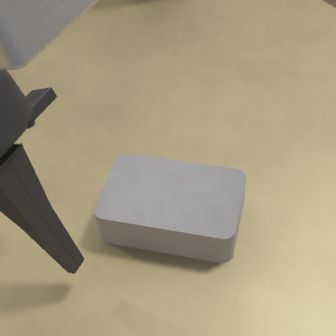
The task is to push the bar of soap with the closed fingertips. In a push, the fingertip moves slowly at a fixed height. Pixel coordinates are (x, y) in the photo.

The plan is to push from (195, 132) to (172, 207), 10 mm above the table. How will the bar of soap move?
It slides along with almost no turn.
